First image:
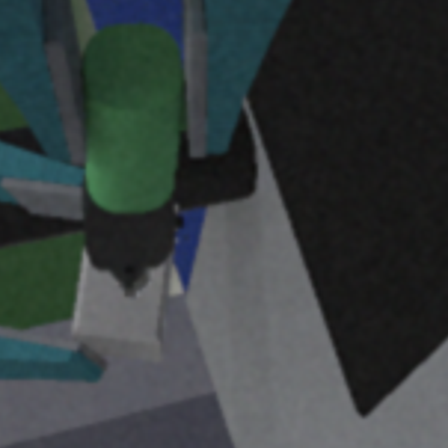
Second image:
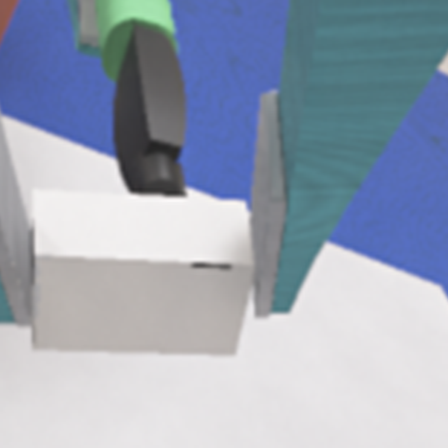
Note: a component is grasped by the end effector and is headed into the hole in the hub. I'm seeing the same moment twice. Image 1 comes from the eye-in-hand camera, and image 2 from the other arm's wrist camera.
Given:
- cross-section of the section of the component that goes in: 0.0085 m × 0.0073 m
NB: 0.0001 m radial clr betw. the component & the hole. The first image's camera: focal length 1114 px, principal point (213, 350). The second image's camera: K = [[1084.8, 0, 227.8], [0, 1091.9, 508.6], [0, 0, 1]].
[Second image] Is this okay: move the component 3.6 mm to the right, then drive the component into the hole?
No. That move goes the wrong way. Tilt the component's tail end 2° nearer to the camera, pivoting on its tip. Turn it 12° clockwise, as seen from its tail end. Shift the component 3.6 mm to the left. Then slide it straight in.
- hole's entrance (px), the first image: (133, 274)
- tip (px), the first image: (127, 267)
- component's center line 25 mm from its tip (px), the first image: (128, 221)
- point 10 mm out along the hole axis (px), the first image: (132, 258)
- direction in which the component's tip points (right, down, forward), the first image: [-0.09, 0.28, 0.96]
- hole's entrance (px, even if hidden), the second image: (145, 250)
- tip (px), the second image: (160, 195)
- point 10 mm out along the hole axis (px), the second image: (141, 210)
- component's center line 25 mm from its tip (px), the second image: (148, 115)
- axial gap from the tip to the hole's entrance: 13.6 mm
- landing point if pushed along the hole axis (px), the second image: (166, 248)
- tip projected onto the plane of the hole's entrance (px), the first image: (129, 289)
